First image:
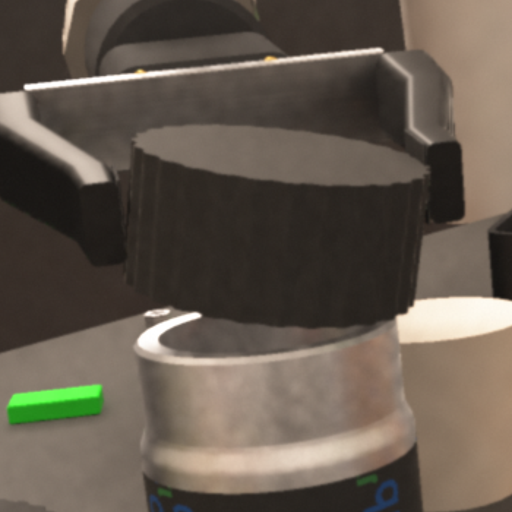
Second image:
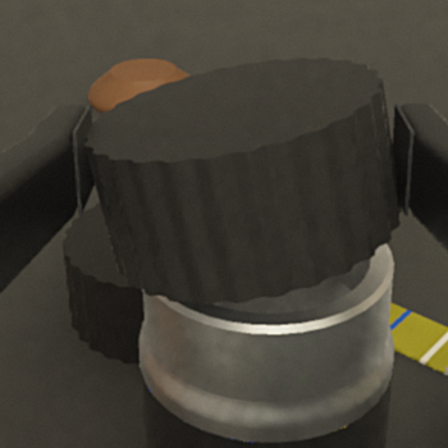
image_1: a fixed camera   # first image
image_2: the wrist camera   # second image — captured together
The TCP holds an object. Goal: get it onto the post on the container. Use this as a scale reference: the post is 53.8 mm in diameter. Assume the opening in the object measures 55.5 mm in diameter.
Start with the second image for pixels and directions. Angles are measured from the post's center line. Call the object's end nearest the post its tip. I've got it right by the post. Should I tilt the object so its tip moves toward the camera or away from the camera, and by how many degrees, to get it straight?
Tip away from the camera, 5°

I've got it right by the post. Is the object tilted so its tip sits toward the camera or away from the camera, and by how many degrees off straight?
Tip toward the camera, 5°

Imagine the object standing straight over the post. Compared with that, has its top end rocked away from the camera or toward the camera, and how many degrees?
Away from the camera, 5 degrees.

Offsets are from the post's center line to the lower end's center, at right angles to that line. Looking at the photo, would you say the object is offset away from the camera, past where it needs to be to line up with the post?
No

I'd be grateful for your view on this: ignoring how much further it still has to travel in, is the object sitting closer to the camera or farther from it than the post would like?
closer

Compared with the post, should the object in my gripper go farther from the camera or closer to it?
It should go farther from the camera.

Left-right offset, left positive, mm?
2 mm

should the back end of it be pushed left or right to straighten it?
right
